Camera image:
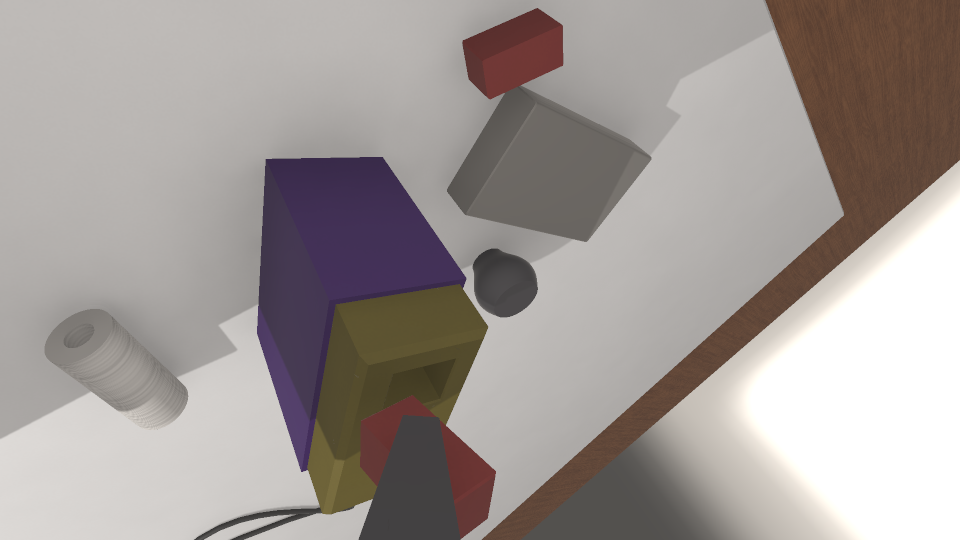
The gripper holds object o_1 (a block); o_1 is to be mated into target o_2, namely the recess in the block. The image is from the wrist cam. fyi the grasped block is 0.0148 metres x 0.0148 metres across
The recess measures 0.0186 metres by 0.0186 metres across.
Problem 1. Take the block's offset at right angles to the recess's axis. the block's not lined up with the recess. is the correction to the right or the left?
to the right

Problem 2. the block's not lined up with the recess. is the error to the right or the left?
to the left

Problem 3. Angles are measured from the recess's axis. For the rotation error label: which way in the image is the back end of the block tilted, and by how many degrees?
Right, 16°

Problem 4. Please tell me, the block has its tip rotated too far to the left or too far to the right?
Too far to the left.

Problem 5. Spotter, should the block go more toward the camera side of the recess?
No

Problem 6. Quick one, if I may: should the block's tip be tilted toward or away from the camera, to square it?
Toward
